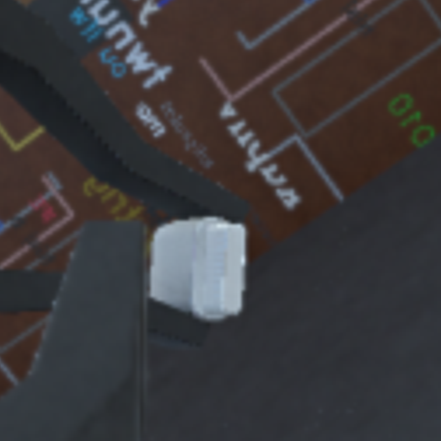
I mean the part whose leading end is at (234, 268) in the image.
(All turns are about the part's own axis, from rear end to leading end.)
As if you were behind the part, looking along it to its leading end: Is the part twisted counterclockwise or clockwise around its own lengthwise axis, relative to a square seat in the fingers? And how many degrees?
17° clockwise
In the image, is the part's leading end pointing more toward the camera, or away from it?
Toward
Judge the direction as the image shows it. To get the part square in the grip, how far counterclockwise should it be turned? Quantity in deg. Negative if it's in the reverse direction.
-17
